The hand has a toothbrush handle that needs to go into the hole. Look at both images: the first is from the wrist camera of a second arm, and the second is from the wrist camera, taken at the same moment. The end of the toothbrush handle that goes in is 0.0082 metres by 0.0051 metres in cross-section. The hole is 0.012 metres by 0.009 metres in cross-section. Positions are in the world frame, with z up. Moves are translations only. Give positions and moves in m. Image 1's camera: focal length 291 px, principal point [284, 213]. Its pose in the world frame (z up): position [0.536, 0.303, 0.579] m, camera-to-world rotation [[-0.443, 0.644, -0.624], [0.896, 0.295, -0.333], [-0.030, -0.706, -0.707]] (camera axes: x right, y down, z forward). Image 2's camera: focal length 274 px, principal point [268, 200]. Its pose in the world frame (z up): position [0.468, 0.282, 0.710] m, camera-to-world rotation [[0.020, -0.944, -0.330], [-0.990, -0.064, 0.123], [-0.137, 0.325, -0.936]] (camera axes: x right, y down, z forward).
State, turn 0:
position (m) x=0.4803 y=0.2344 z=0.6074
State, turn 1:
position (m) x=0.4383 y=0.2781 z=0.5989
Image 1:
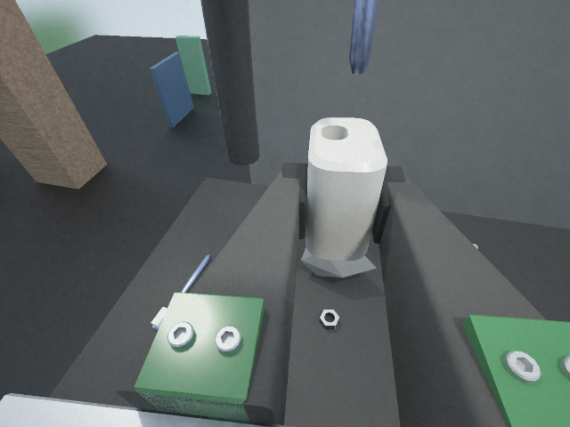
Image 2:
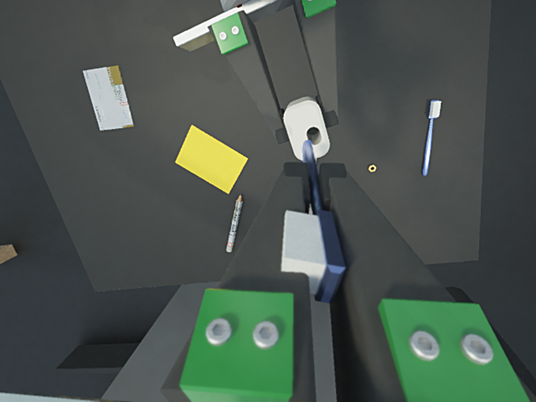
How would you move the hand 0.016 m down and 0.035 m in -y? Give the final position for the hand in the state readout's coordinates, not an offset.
x=0.4383 y=0.2431 z=0.5829
